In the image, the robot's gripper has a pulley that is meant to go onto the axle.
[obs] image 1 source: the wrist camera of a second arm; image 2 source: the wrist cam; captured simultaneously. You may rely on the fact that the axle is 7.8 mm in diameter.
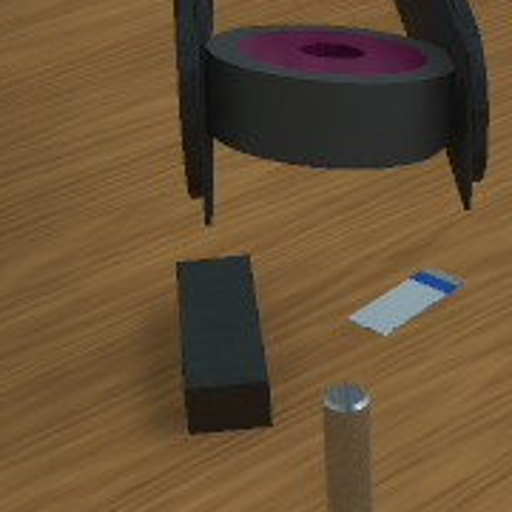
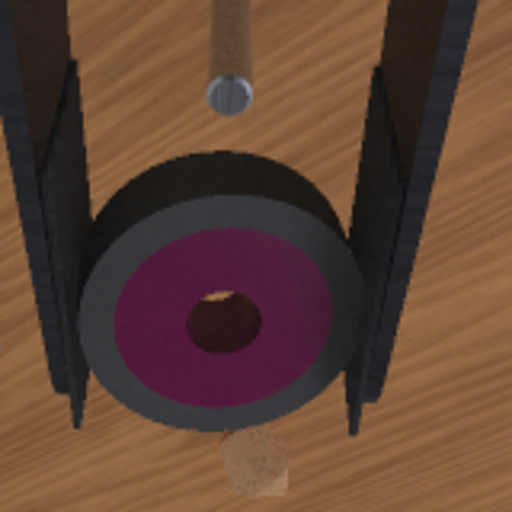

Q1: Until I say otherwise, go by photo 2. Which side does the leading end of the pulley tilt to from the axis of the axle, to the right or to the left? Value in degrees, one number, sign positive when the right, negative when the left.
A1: -7
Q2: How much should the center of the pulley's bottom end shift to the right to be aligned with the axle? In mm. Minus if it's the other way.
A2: 1.6
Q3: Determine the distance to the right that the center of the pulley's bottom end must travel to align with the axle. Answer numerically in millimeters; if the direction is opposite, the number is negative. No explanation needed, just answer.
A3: 1.6
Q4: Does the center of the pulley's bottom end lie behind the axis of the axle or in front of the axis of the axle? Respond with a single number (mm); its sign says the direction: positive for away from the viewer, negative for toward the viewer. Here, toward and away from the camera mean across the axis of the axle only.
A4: -0.3
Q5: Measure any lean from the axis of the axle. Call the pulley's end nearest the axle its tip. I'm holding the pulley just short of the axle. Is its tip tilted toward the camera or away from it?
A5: Away from the camera.
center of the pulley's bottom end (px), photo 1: (325, 132)
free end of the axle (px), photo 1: (346, 394)
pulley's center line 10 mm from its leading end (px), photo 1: (330, 64)
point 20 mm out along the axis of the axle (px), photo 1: (342, 286)
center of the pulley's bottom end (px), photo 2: (214, 270)
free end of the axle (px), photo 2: (229, 97)
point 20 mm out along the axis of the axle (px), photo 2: (228, 164)
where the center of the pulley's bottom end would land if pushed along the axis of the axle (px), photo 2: (219, 96)
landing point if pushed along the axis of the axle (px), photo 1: (336, 393)
